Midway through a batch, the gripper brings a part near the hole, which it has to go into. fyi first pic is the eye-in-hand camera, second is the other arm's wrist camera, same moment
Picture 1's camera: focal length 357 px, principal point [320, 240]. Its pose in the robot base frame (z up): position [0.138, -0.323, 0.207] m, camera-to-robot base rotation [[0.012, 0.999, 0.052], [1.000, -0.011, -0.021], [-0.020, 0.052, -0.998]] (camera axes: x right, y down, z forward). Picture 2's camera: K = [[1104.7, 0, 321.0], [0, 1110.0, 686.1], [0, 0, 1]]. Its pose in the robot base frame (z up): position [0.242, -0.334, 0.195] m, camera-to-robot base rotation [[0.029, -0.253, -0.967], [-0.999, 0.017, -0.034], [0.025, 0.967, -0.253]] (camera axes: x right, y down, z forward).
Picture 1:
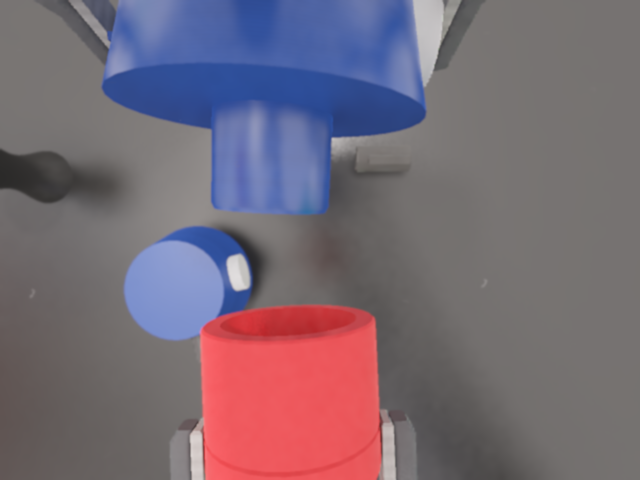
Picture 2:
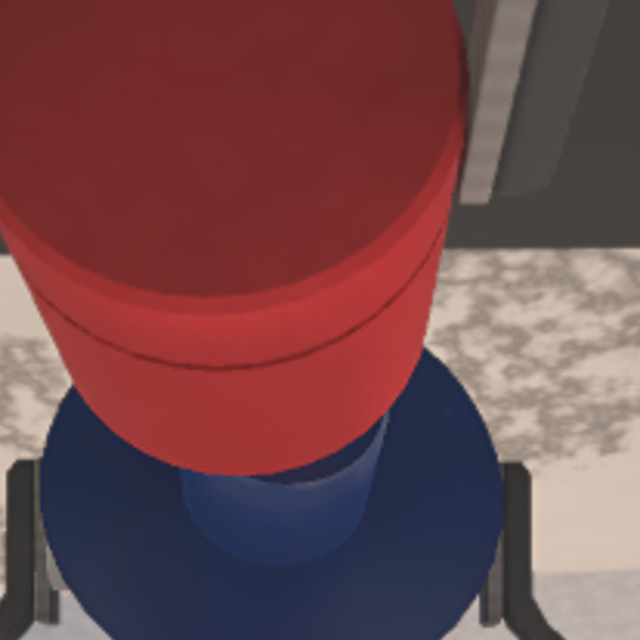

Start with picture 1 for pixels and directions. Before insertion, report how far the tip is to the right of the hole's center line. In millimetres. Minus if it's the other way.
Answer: -3
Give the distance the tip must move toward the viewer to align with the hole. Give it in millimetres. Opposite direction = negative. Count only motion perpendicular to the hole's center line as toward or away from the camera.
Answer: +2
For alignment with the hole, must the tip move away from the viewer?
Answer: No
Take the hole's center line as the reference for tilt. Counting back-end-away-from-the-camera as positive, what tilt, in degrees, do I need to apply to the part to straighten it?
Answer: 9 degrees
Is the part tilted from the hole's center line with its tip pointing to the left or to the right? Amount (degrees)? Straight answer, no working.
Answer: Left, 4°
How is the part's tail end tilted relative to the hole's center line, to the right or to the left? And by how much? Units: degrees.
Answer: Right, 4°
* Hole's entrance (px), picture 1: [289, 319]
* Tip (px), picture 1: [270, 209]
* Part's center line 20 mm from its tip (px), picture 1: [273, 106]
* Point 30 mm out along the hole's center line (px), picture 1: [283, 166]
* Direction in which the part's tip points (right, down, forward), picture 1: [-0.05, 0.99, 0.14]
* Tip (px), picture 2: [284, 394]
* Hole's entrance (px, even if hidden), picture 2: [241, 298]
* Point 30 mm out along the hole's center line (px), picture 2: [260, 438]
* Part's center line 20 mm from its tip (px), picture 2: [274, 488]
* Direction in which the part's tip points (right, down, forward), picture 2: [0.09, -0.33, -0.94]
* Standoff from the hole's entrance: 22 mm
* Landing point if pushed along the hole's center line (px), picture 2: [276, 283]
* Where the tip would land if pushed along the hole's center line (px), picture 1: [275, 318]
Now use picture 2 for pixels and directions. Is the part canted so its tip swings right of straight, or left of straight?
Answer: Right
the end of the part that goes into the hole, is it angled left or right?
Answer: right
